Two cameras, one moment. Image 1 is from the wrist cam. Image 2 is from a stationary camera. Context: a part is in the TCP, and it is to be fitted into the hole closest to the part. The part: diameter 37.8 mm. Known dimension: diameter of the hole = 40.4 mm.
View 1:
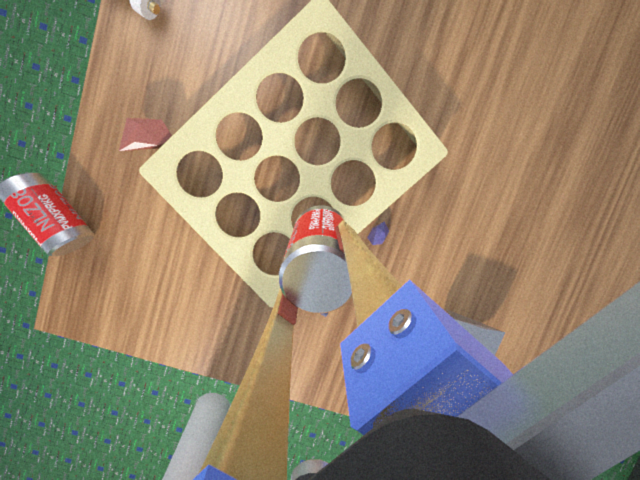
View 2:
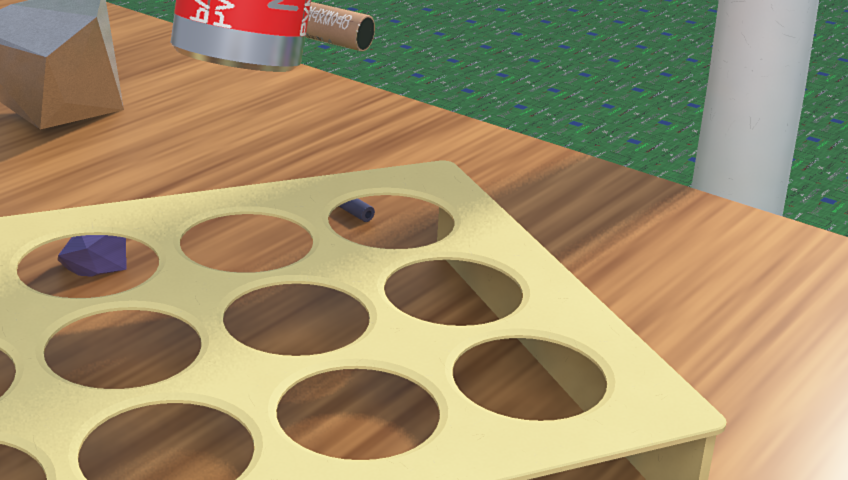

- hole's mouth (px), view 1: [313, 219]
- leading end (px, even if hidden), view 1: [321, 230]
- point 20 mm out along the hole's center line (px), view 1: [313, 220]
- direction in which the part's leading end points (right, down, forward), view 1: [0.03, -0.38, 0.92]
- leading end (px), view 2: [235, 59]
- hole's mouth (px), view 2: [246, 238]
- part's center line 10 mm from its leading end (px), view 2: [240, 25]
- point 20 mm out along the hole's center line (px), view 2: [246, 178]
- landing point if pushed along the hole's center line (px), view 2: [237, 228]
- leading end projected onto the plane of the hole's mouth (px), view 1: [319, 224]

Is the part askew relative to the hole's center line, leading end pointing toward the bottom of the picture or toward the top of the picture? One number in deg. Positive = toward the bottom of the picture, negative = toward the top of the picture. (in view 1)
-15

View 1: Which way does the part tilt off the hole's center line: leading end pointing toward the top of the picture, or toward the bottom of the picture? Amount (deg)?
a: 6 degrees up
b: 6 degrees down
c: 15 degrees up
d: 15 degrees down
c

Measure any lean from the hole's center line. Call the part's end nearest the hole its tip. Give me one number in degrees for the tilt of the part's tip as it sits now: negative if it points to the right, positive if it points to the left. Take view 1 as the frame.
-3°

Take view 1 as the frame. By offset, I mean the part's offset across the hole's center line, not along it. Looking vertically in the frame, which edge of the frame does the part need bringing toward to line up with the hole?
The top edge

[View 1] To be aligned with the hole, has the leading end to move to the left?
yes

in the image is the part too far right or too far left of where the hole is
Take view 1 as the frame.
too far right

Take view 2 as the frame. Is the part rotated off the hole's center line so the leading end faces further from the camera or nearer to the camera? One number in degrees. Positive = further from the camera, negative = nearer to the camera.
-12

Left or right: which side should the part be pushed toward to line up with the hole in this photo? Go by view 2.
right

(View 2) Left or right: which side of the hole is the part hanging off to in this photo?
left
